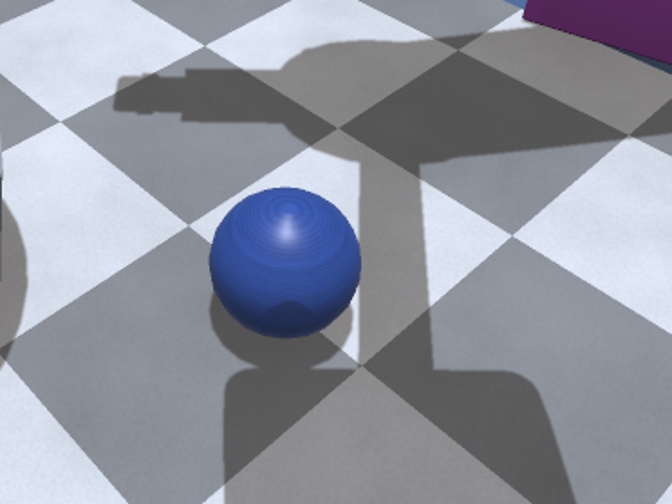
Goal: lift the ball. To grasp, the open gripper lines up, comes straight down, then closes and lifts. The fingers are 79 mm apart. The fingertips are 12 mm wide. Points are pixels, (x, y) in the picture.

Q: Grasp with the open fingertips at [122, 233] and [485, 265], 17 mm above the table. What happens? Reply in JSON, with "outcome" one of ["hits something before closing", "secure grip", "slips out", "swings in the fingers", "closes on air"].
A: {"outcome": "secure grip"}
